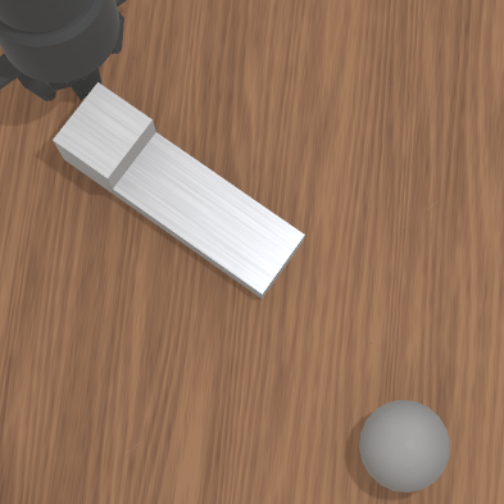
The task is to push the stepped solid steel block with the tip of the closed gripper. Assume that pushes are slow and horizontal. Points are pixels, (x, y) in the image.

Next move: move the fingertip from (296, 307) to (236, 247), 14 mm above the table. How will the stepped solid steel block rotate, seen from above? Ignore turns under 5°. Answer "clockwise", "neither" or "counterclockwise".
neither
